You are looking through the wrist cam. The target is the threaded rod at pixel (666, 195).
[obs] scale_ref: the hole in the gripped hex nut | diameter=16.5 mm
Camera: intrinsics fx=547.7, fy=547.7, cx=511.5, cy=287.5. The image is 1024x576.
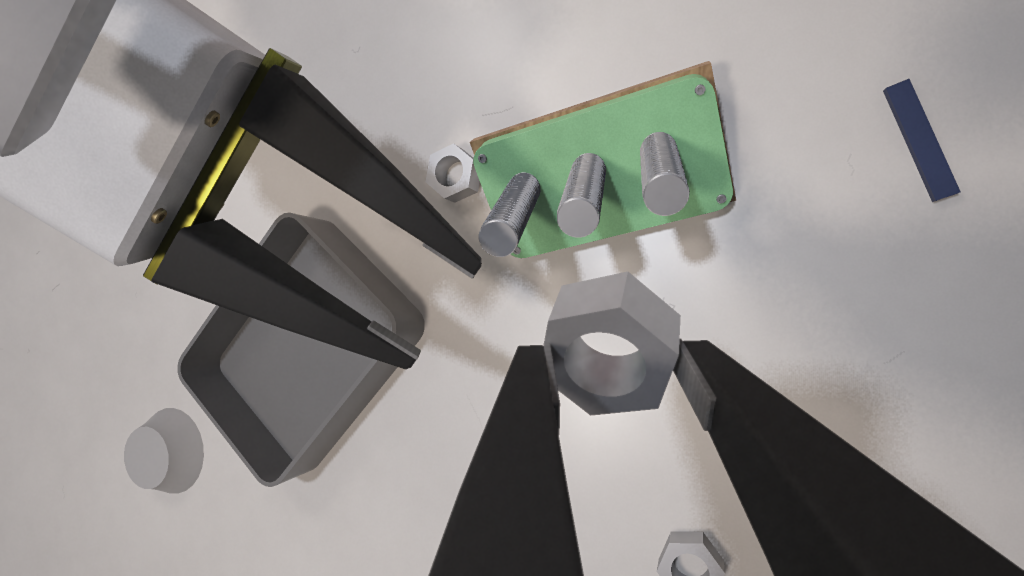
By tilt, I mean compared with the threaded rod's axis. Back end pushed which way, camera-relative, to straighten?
Toward the camera.
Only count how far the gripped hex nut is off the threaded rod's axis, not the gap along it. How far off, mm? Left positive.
15.8 mm
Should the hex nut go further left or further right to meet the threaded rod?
right
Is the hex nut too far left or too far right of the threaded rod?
left
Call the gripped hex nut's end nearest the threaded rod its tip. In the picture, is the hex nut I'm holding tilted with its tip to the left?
No
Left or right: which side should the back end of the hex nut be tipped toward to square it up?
Right
